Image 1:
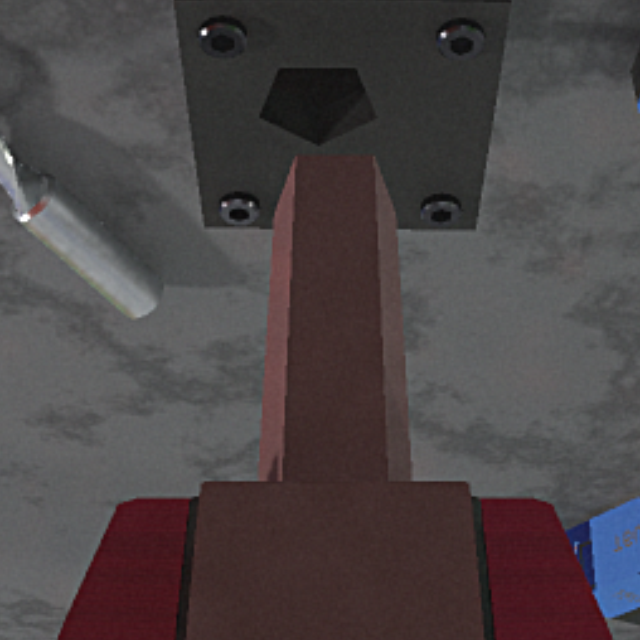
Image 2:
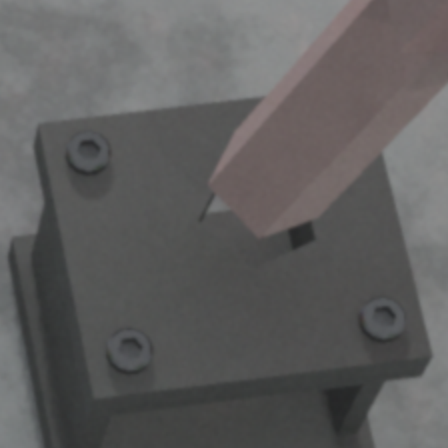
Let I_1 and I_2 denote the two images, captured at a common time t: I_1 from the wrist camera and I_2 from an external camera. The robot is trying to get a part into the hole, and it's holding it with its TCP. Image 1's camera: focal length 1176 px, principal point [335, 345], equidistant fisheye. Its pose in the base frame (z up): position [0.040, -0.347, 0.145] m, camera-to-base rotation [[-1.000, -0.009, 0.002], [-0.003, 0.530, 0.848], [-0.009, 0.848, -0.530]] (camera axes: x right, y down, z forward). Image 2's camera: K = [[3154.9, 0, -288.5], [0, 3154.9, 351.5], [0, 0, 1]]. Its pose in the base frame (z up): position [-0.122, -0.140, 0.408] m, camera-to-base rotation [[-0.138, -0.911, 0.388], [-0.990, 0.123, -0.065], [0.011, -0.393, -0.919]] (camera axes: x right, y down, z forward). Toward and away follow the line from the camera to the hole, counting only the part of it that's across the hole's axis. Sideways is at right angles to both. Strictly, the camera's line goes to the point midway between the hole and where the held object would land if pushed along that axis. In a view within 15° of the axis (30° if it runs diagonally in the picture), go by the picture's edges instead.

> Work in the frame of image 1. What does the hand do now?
Swing the part's back end 15° to the far side, pivoting on its tip. Move the part 2 mm left and 2 mm to the near side. Then slide it straight in.
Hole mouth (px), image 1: [317, 104]
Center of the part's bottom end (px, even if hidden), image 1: [335, 195]
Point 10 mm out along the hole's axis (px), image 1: [316, 163]
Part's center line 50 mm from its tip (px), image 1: [335, 525]
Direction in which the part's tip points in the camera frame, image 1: [0.00, -0.69, 0.73]
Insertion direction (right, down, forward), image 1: [0.01, -0.85, 0.53]
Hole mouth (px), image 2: [259, 213]
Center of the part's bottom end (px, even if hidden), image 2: [263, 186]
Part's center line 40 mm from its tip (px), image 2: [408, 28]
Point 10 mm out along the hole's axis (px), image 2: [272, 179]
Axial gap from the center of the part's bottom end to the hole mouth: 13 mm
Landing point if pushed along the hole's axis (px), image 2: [245, 231]
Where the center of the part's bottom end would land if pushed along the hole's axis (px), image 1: [335, 116]
